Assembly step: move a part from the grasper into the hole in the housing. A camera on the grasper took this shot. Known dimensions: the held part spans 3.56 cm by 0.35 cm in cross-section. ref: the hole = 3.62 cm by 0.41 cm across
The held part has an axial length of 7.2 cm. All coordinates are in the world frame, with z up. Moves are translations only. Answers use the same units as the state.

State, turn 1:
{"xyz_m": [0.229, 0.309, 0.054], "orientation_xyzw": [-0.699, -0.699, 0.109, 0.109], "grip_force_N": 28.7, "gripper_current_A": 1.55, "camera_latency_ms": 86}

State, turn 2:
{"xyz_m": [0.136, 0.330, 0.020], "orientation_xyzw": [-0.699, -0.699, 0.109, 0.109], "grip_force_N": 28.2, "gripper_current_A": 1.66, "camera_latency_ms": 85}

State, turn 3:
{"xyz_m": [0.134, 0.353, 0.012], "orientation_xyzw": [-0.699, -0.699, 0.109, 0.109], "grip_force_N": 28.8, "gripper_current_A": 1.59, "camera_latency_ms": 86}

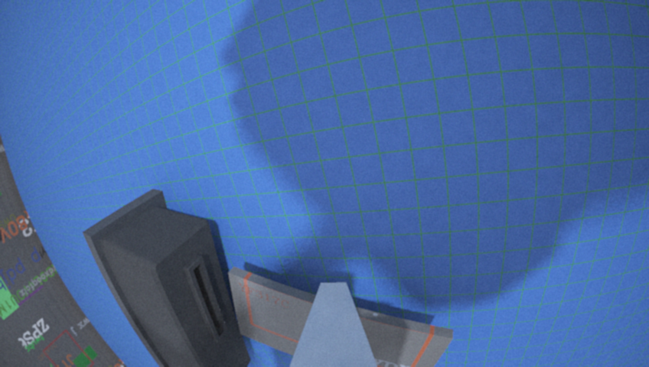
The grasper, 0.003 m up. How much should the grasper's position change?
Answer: [0.000, 0.000, 0.003]
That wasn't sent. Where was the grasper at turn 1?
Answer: [0.229, 0.309, 0.054]
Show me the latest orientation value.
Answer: [-0.699, -0.699, 0.109, 0.109]
